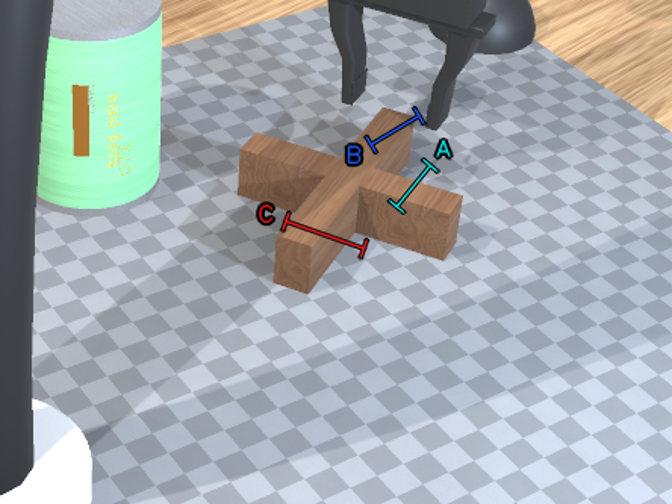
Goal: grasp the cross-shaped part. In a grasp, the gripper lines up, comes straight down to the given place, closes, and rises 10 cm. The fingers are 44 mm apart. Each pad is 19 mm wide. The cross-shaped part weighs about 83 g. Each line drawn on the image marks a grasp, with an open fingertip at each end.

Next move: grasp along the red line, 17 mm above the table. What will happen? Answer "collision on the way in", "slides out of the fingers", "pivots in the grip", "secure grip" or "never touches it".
secure grip
